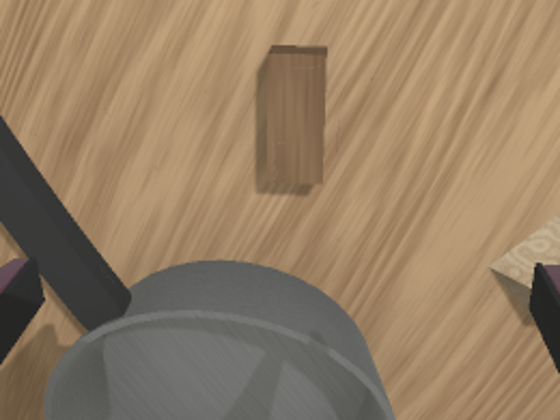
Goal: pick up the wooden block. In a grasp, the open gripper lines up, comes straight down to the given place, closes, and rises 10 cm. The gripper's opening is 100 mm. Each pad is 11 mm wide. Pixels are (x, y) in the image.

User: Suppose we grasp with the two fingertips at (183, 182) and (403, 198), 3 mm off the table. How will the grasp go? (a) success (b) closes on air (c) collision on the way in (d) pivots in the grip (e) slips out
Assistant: b
